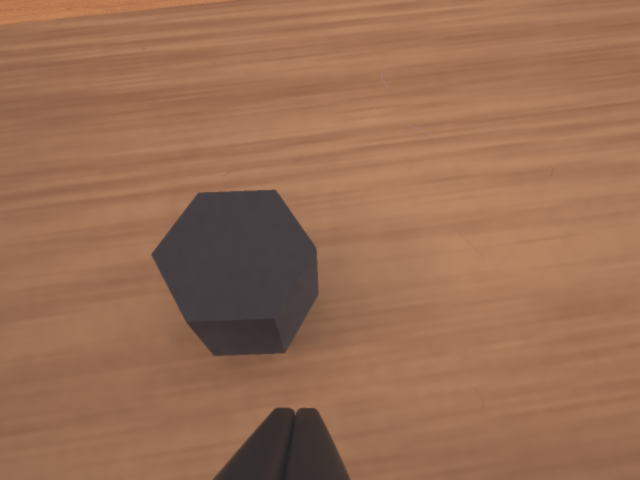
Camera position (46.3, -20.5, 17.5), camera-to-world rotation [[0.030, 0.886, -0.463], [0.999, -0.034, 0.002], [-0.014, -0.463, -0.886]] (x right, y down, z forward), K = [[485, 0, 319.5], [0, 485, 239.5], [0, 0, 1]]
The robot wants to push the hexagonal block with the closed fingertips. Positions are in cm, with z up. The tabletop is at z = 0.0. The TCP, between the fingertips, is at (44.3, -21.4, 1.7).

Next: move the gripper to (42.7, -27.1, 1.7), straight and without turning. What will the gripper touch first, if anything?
Nothing

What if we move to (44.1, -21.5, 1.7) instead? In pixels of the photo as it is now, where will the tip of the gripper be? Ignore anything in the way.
(292, 414)

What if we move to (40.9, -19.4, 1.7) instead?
(352, 312)
